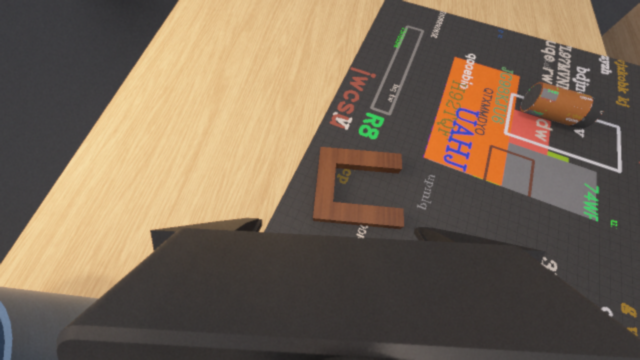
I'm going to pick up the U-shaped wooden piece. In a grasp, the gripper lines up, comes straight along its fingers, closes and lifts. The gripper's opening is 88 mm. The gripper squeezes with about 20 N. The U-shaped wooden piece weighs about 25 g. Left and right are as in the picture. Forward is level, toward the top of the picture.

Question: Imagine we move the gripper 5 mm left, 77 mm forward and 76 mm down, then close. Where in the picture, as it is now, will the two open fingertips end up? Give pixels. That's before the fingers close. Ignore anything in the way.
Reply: [280, 162] and [370, 166]

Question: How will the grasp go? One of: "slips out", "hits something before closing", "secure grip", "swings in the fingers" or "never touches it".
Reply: never touches it
